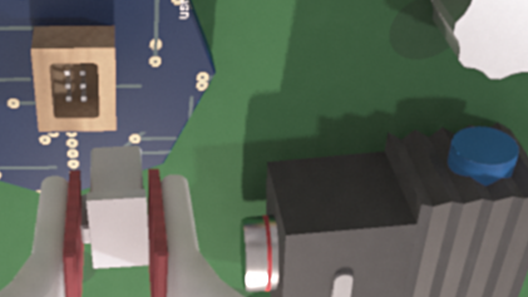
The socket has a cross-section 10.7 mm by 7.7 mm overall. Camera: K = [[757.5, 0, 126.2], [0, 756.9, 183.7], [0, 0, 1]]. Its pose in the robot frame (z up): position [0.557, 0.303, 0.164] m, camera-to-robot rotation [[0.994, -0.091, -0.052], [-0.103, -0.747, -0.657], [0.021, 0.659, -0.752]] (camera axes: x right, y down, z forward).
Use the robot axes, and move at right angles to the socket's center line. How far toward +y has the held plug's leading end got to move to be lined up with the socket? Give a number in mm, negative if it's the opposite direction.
7
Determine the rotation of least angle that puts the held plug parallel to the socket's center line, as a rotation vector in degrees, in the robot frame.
[6, -1, 0]
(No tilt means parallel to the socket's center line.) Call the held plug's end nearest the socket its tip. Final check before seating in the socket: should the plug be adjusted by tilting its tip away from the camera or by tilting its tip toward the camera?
It should be adjusted by tilting its tip 5.9° toward the camera.
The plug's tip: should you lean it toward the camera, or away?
toward
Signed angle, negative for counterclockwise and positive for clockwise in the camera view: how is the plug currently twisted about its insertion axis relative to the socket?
-3.1°
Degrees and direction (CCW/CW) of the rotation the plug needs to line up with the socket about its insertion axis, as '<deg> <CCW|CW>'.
3.1 CW
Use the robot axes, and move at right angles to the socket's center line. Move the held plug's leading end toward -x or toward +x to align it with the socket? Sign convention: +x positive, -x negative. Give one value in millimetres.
-6
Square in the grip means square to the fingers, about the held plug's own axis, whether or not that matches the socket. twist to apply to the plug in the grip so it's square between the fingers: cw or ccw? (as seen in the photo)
cw
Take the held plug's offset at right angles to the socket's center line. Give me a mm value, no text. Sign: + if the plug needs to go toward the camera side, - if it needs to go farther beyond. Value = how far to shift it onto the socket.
6
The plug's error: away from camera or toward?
Away from the camera.
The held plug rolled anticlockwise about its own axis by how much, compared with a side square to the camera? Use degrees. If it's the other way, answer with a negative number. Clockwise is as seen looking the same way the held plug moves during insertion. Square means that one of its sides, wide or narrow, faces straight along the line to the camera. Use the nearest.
2.4
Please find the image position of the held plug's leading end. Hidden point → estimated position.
(117, 174)
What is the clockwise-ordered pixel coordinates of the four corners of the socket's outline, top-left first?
(49, 63), (98, 62), (100, 118), (53, 118)
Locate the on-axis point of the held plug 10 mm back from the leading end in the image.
(118, 213)
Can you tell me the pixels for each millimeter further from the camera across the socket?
5.2
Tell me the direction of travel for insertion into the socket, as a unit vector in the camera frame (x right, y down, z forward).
[-0.02, -0.66, 0.75]
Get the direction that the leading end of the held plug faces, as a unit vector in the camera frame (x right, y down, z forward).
[-0.02, -0.58, 0.82]
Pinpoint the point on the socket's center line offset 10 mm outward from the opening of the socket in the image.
(73, 128)
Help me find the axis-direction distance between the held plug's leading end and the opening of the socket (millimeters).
13
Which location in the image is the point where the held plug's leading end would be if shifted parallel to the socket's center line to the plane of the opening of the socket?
(116, 123)
